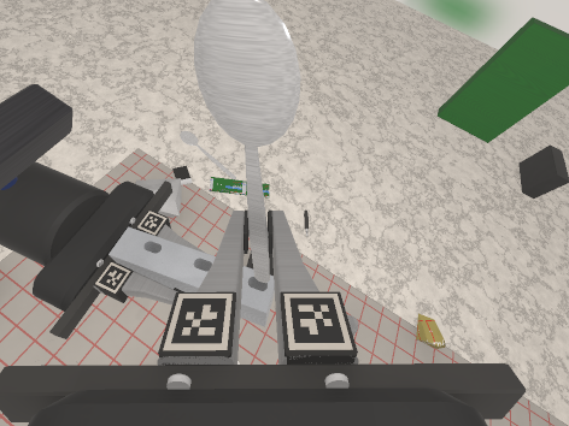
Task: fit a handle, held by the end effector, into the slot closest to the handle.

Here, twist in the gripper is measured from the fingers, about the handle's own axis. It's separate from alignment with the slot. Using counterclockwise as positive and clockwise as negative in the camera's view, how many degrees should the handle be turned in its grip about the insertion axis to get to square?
+18°
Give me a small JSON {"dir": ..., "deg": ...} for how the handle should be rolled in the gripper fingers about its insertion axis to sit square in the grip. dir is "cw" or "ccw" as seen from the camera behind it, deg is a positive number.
{"dir": "ccw", "deg": 18}
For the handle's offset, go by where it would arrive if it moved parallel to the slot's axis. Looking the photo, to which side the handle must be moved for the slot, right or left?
Left
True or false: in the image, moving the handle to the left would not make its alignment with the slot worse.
True
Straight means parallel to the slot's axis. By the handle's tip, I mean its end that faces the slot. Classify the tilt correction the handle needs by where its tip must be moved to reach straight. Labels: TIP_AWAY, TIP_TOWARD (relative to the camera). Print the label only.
TIP_AWAY
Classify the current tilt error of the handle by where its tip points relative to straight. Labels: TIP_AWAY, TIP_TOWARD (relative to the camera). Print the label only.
TIP_TOWARD
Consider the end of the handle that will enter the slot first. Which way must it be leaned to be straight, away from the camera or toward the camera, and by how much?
Away from the camera, 3°
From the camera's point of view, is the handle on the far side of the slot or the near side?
The near side
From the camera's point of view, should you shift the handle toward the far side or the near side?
The far side
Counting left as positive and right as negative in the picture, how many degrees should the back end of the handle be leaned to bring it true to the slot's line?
-3°
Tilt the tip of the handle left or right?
Left
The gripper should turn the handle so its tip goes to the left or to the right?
So the tip goes to the left.
